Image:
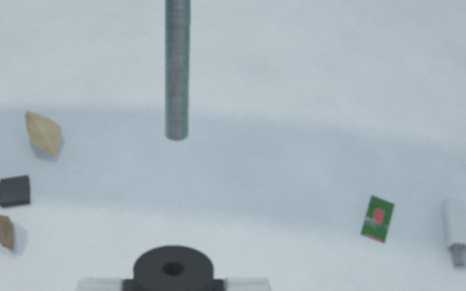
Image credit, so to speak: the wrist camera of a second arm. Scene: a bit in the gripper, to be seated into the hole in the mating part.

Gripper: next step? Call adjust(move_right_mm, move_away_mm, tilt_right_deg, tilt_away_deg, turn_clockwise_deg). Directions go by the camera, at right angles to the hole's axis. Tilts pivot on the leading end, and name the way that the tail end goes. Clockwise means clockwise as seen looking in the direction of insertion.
adjust(-0.4, -0.6, 0, 0, 0)
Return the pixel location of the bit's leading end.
(176, 137)
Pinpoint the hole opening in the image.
(173, 268)
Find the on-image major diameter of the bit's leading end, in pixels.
19 px
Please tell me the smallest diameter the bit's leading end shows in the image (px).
8 px
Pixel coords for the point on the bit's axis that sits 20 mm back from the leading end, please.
(177, 25)
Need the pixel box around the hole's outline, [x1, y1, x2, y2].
[162, 261, 184, 275]
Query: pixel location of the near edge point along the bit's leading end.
(176, 141)
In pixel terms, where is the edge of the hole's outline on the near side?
(173, 275)
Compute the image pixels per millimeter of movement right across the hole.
5.1
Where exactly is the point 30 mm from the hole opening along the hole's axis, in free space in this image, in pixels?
(173, 128)
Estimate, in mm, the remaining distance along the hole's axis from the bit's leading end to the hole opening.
28.1 mm
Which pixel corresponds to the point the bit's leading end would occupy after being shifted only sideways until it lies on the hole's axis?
(173, 138)
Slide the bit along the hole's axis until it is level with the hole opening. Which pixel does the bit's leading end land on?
(175, 266)
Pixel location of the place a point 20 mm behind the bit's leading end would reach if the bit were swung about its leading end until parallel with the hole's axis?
(177, 25)
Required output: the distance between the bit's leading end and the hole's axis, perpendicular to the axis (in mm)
0.8 mm
